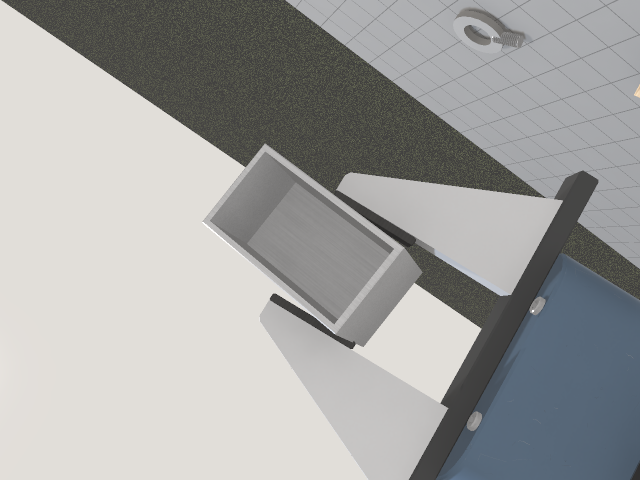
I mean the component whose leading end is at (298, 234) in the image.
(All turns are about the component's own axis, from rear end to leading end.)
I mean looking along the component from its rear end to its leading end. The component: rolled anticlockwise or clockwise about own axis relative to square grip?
Anticlockwise
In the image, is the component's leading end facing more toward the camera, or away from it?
Toward
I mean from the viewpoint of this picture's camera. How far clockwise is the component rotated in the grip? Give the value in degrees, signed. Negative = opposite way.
9
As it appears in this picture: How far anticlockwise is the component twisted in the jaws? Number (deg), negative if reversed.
-9
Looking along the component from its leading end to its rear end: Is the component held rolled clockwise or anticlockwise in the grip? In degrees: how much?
Clockwise, 9°
